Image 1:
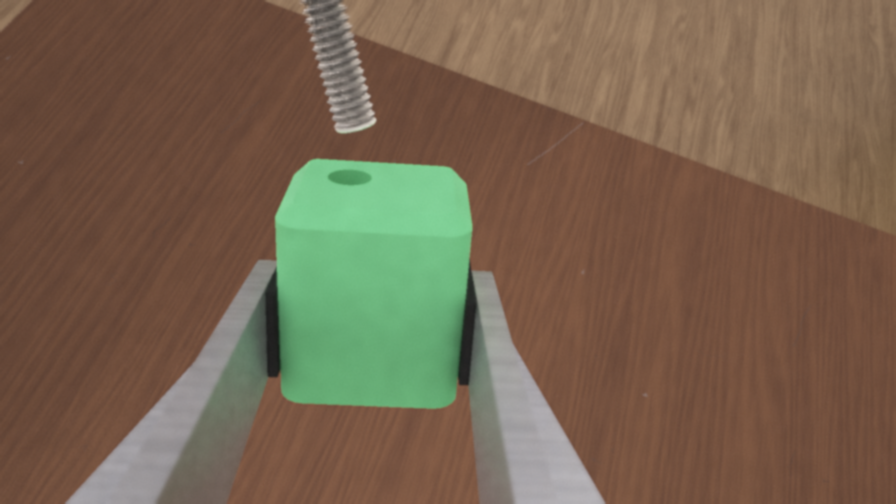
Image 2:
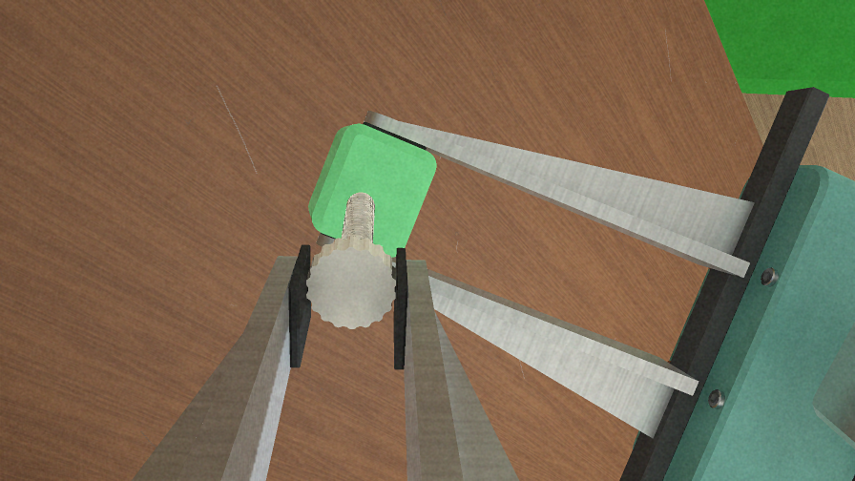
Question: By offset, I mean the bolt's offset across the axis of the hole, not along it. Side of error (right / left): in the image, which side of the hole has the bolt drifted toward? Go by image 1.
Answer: Right
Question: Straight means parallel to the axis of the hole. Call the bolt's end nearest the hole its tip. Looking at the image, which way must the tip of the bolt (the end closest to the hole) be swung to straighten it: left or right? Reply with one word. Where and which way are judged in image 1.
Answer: left
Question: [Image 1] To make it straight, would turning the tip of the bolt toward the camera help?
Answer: No
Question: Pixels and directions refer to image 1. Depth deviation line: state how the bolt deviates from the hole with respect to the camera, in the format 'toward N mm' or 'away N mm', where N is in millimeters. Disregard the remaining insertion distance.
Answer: away 0.9 mm
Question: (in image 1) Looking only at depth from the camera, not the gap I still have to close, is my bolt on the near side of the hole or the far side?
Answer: It's on the far side.
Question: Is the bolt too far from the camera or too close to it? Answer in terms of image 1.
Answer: Too far from the camera, by 0.9 mm.
